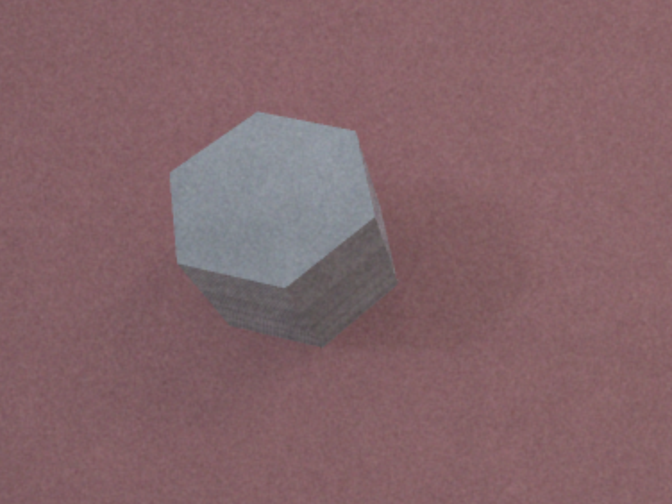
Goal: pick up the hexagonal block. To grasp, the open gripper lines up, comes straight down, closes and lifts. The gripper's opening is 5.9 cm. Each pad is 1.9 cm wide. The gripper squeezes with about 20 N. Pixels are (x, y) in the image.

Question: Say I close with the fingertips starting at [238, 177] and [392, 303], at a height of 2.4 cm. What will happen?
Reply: A finger hits the hexagonal block on the way in.
